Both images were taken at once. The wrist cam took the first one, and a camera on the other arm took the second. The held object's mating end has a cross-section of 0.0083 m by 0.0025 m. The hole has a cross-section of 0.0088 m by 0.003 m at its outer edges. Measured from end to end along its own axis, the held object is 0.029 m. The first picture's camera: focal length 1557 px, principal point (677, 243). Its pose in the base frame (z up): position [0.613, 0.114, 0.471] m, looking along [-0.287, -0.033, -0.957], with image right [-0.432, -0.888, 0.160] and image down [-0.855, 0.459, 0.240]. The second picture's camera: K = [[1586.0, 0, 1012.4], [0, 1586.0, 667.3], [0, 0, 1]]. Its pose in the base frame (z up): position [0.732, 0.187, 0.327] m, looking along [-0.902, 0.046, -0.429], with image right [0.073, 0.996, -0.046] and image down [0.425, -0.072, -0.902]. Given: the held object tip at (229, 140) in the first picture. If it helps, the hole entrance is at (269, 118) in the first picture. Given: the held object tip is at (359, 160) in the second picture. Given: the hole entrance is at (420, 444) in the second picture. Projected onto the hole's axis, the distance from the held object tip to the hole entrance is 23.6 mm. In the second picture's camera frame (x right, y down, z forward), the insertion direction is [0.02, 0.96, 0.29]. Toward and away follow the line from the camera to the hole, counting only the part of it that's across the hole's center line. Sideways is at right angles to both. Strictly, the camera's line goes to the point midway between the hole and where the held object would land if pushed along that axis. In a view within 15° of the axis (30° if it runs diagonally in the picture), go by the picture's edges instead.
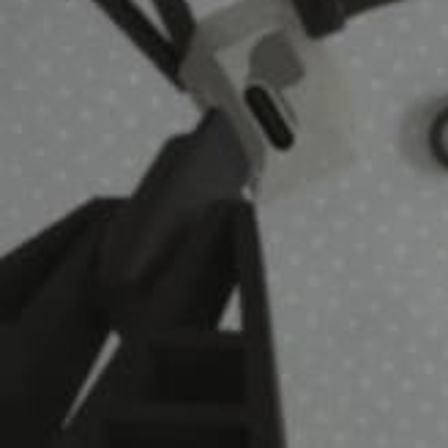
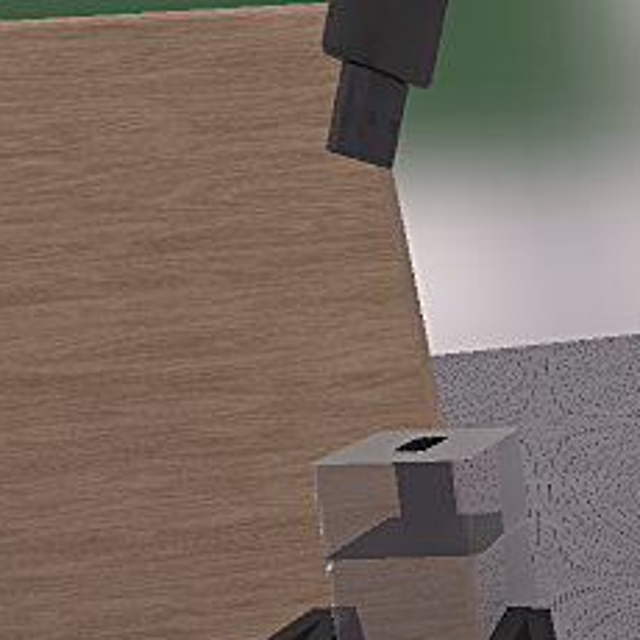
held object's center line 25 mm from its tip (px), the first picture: (146, 285)
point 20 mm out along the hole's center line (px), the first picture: (259, 176)
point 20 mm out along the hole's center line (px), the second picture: (389, 206)
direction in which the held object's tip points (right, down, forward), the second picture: [-0.27, 0.95, 0.18]
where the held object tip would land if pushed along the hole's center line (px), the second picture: (399, 455)
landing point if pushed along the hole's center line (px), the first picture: (244, 74)
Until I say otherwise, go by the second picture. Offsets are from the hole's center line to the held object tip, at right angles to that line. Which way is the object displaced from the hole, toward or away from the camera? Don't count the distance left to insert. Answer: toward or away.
toward
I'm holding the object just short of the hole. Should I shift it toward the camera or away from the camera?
I should shift it away from the camera.
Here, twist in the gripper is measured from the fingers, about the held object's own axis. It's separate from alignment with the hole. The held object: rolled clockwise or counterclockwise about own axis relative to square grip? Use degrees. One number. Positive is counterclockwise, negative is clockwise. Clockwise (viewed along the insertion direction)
15.7
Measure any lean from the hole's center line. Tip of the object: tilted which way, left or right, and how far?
17.8° to the left
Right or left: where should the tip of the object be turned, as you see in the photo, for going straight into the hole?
right
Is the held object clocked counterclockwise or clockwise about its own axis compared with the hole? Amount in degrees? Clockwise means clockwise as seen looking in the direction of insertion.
clockwise, 8.0 degrees
